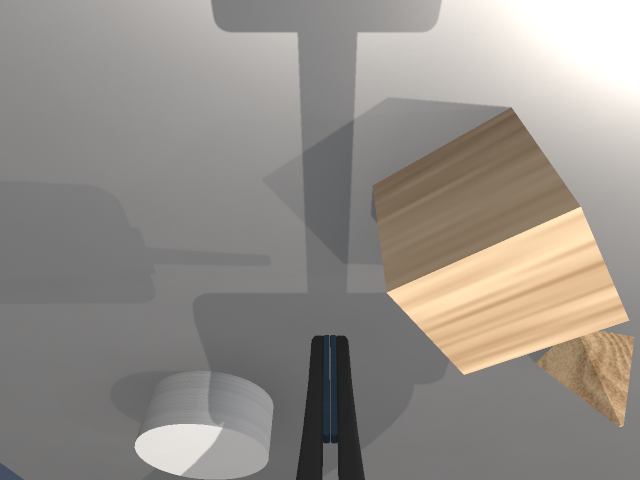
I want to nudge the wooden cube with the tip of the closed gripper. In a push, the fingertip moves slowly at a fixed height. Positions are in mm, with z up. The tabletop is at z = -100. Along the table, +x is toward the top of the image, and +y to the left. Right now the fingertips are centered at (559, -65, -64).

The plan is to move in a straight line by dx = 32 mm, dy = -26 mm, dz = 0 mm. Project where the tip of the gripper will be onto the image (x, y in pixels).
(423, 272)

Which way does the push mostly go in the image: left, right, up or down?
right

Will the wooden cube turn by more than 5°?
Yes.

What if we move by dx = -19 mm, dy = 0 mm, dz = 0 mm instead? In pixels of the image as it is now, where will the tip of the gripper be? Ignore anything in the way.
(329, 370)

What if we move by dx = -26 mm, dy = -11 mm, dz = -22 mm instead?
(357, 333)

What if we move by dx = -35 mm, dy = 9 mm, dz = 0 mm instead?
(306, 394)
